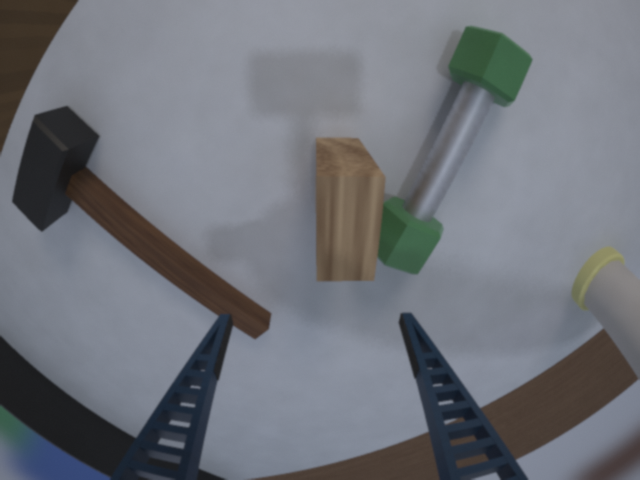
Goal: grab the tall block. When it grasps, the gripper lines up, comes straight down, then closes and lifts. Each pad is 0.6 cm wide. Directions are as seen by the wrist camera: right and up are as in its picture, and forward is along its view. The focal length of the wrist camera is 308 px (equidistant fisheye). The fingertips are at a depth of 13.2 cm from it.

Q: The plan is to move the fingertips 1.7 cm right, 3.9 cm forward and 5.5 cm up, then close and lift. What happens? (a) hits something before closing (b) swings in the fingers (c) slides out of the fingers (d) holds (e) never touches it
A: d
